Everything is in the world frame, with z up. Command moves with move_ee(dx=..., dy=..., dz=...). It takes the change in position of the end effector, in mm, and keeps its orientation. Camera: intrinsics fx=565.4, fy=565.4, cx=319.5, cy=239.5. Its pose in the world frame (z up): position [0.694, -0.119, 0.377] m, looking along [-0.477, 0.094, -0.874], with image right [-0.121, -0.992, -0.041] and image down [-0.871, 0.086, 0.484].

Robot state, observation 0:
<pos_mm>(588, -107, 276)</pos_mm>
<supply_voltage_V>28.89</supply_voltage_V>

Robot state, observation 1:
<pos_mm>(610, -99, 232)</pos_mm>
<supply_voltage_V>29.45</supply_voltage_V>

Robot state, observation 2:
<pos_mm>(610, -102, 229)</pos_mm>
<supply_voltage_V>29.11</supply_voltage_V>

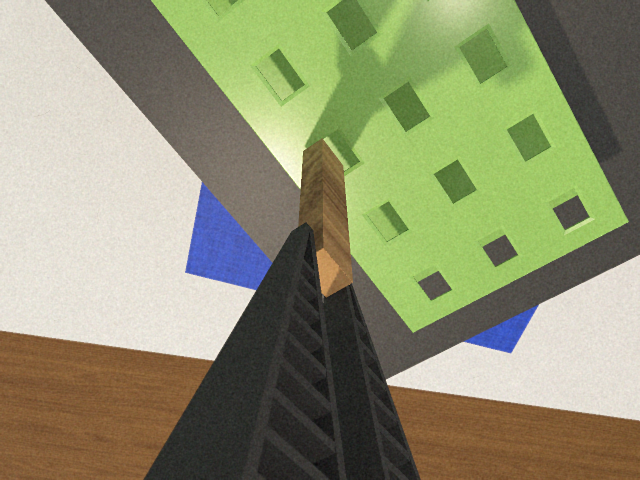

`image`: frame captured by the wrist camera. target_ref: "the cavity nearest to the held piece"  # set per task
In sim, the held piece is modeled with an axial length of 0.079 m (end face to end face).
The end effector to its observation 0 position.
move_ee(dx=-22, dy=-5, dz=47)

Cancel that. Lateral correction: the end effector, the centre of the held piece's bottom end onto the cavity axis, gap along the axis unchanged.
move_ee(dx=1, dy=-6, dz=0)
